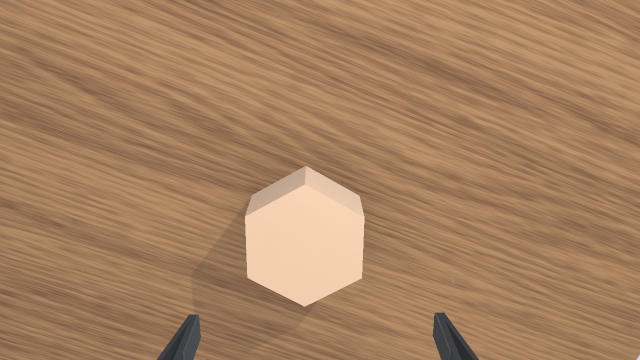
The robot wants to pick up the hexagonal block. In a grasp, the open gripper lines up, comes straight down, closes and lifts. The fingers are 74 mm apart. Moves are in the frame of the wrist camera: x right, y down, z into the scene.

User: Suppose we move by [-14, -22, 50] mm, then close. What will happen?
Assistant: It's held firmly, and lifts cleanly.
